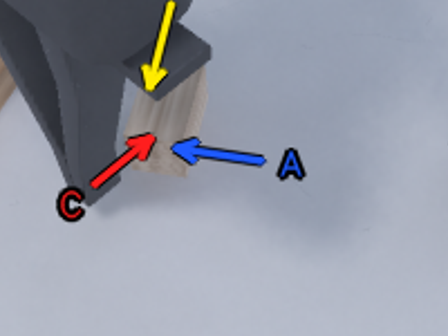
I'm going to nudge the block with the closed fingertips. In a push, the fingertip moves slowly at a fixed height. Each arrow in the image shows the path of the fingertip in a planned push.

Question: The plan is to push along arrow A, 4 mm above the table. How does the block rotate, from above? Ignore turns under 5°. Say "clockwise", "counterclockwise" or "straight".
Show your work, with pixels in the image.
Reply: The push goes from (261, 160) to (176, 148).
In the image, it goes mostly left.
The center of mass is at (168, 115). Projected to the push's height, it's at (169, 127).
The push's line passes below the center of mass.
Pushing left, below the center of mass, turns it clockwise.
Answer: clockwise
